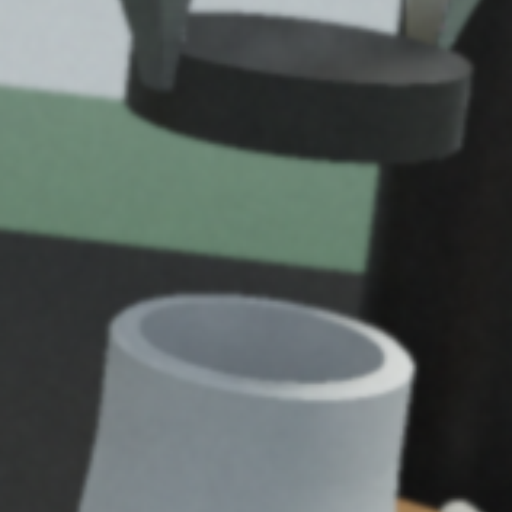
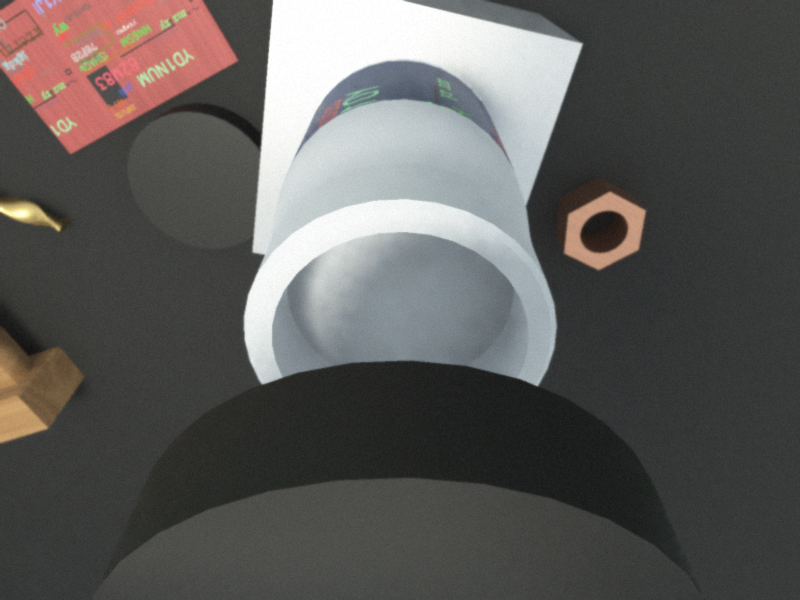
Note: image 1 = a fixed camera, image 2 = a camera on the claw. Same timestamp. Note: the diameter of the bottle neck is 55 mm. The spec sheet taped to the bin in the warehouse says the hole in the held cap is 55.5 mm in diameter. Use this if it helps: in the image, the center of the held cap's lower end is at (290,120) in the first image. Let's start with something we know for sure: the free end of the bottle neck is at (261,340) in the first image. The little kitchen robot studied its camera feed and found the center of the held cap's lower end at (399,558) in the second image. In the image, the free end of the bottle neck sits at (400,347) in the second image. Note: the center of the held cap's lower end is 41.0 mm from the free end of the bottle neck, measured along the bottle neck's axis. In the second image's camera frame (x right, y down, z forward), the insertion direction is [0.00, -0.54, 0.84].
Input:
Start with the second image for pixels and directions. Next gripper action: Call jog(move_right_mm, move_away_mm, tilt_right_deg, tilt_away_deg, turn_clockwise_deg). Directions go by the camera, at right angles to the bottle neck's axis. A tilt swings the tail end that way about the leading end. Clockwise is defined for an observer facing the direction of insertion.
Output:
jog(-0.1, 0.0, 0, 0, 0)
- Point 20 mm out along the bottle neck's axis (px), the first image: (275,234)
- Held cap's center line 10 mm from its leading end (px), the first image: (298,65)
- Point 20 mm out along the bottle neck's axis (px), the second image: (399,429)
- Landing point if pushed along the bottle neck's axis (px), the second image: (400,347)
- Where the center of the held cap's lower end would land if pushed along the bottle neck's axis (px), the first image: (261,340)
